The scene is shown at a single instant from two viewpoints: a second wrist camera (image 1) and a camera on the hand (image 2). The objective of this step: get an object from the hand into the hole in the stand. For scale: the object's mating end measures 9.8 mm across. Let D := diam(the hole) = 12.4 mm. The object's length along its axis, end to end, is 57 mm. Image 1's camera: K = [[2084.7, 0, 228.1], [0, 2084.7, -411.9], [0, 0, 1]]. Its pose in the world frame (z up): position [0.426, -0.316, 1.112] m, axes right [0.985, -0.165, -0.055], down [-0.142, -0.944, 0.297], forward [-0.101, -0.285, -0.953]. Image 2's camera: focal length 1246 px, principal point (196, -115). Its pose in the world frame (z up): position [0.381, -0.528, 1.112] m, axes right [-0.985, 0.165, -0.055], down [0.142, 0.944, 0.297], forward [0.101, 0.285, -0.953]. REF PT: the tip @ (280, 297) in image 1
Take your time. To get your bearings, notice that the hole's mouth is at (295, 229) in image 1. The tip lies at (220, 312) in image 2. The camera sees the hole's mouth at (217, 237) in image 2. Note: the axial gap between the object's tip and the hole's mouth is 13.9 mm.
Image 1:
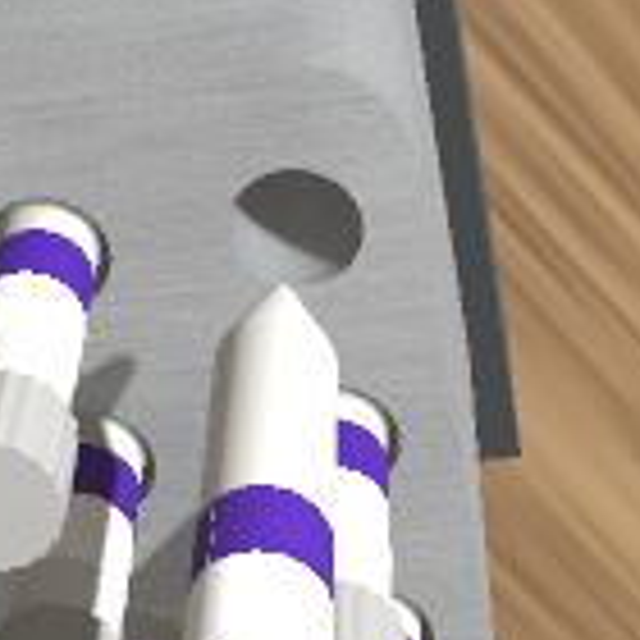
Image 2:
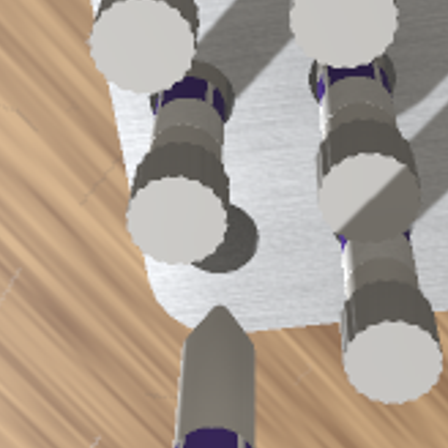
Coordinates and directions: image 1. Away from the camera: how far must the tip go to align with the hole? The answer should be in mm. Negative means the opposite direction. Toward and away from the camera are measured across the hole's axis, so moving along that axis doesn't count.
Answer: 2.8
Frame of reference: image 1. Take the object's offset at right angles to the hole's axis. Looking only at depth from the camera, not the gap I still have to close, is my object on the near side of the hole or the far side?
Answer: It's on the near side.
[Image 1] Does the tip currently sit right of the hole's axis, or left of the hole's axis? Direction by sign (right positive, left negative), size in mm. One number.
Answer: -1.0
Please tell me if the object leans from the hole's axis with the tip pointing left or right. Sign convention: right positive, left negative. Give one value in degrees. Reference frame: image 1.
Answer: 1
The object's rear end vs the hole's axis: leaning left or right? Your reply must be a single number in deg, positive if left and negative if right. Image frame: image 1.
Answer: 1
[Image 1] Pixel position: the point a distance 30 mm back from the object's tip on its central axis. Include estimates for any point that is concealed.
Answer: (263, 563)
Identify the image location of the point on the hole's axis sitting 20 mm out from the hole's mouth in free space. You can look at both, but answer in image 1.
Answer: (289, 374)
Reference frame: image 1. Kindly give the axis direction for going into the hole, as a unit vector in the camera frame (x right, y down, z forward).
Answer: [0.05, -0.30, 0.95]
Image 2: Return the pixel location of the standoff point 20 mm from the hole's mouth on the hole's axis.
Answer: (212, 322)
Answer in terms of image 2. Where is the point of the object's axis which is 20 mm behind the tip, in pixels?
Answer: (216, 413)
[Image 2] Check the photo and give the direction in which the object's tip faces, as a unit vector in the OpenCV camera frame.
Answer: [0.04, -0.30, 0.95]
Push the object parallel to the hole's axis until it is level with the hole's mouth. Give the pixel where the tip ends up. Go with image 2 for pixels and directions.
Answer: (223, 254)
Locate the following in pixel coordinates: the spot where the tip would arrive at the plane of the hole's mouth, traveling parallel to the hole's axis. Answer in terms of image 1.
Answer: (285, 201)
